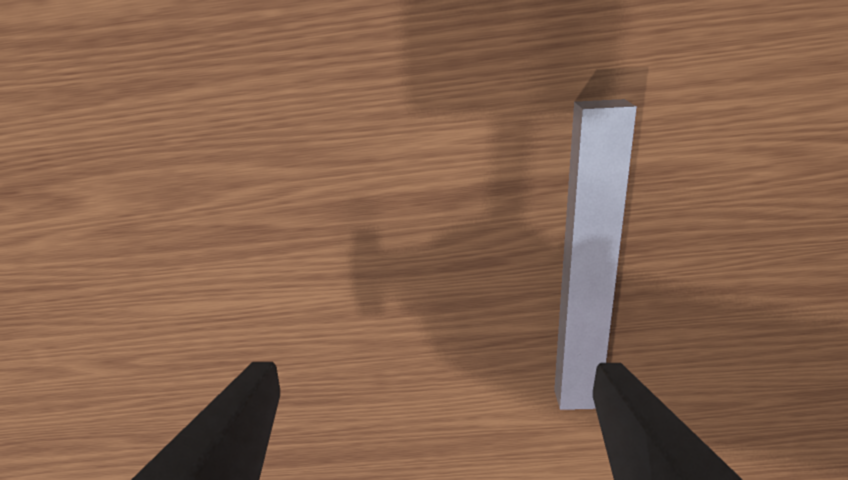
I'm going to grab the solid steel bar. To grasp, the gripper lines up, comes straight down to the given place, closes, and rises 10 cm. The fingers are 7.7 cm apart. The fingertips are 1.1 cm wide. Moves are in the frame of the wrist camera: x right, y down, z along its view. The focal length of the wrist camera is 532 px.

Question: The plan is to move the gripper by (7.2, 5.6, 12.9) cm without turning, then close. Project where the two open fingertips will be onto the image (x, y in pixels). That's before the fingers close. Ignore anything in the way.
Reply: (497, 423) and (656, 424)

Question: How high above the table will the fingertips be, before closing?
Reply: 0.8 cm

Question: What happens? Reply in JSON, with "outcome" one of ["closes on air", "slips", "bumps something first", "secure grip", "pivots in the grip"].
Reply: {"outcome": "closes on air"}

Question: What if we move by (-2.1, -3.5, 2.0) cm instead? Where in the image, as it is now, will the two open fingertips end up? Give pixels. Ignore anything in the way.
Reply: (222, 236) and (494, 235)

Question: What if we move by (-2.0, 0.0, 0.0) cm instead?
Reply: (197, 377) and (512, 379)
